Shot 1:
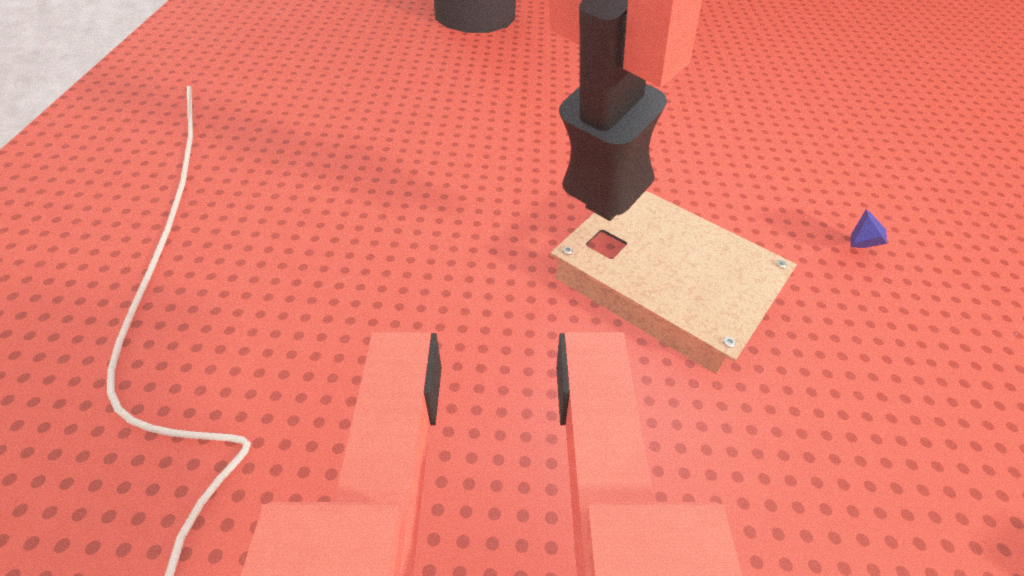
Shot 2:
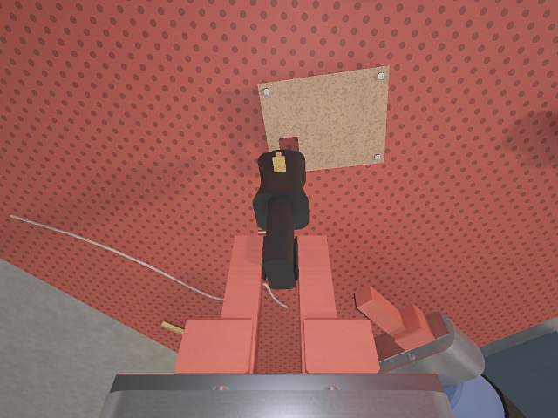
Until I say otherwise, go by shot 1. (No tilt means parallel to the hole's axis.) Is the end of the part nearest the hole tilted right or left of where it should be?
right
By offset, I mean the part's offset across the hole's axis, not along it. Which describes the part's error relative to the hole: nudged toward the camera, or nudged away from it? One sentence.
It's nudged away from the camera.
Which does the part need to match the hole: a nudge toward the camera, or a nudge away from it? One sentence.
It needs a nudge toward the camera.
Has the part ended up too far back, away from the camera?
Yes
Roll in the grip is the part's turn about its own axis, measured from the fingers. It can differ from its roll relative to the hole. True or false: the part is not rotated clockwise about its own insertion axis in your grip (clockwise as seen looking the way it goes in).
True
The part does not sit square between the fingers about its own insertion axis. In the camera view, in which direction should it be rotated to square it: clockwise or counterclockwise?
Clockwise
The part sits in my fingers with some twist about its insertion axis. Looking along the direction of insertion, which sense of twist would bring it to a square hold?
Clockwise
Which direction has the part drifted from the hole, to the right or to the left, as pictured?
It has drifted to the left.
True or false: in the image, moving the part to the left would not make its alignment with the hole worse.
False
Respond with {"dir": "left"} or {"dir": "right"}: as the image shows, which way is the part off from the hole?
{"dir": "left"}
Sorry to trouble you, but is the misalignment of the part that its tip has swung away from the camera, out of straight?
Yes
